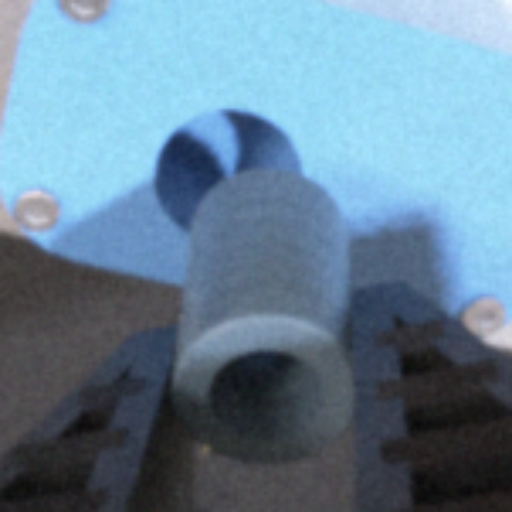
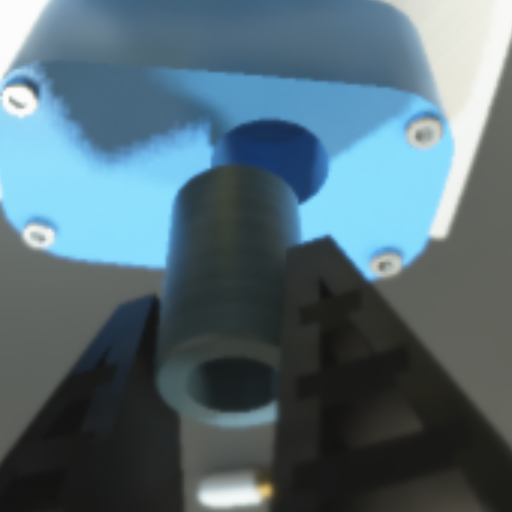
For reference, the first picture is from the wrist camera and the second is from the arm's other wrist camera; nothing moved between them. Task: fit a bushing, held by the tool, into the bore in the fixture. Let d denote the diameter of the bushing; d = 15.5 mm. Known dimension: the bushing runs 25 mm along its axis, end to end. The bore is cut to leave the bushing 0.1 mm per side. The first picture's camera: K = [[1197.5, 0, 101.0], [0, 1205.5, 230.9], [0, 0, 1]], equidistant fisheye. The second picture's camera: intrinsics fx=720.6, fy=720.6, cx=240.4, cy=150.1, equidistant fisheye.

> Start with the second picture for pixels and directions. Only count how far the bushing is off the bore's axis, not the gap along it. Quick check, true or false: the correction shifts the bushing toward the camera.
False
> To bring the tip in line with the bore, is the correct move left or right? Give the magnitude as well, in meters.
0.0040 m right
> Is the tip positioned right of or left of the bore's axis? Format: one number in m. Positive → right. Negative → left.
-0.0040
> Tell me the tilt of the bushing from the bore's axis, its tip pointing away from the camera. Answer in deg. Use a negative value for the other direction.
2
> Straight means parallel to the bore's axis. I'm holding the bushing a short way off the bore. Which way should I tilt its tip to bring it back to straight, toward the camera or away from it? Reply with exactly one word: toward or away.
toward
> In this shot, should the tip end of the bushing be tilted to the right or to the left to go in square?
It should be tilted to the right.
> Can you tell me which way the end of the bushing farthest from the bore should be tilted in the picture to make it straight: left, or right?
Left
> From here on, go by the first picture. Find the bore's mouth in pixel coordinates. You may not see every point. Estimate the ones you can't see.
(228, 178)
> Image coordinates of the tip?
(268, 238)
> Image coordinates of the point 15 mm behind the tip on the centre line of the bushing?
(267, 326)
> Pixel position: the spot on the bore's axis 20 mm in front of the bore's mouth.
(231, 277)
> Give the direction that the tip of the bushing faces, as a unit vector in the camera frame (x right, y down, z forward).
[0.12, -0.51, 0.85]
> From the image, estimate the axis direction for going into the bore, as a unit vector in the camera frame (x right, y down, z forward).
[0.08, -0.48, 0.87]
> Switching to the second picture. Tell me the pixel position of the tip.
(235, 215)
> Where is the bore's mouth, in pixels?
(269, 167)
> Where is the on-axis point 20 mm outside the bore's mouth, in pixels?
(267, 281)
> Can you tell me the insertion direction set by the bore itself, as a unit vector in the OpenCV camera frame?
[0.04, -0.61, 0.79]
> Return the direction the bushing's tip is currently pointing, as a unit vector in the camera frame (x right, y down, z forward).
[0.00, -0.59, 0.81]
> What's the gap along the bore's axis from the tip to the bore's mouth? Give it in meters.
0.0102 m
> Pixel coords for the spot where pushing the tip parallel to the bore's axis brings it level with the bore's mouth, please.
(239, 162)
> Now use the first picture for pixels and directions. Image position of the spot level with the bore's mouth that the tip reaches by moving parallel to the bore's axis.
(264, 190)
